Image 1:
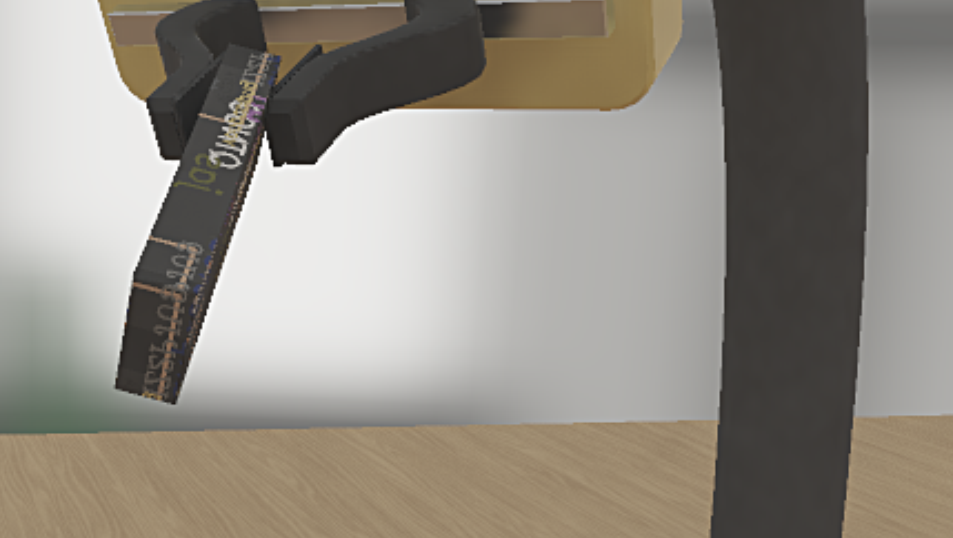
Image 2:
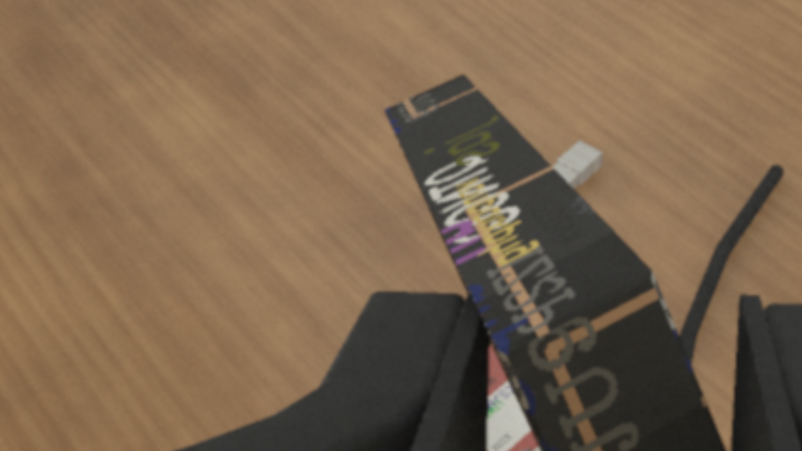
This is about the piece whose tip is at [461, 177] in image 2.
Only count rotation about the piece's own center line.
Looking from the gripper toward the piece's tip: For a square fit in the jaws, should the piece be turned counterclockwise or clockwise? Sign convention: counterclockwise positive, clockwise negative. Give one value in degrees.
-24.5
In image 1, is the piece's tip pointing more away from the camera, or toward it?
Toward
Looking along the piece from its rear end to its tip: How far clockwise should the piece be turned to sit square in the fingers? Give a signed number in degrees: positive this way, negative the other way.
24.5
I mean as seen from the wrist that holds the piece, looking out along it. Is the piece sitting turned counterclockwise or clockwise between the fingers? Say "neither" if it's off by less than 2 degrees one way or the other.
Counterclockwise
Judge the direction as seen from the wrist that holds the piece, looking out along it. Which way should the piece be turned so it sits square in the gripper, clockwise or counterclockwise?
Clockwise
